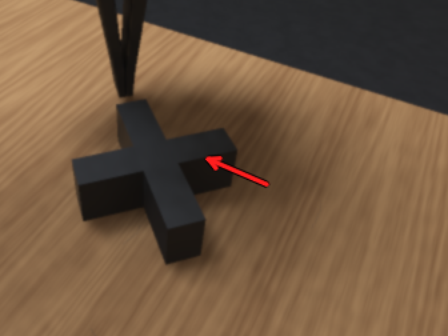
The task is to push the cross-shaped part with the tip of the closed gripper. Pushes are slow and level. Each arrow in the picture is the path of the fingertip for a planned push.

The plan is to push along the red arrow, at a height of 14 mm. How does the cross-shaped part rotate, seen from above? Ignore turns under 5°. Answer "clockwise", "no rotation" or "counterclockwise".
counterclockwise
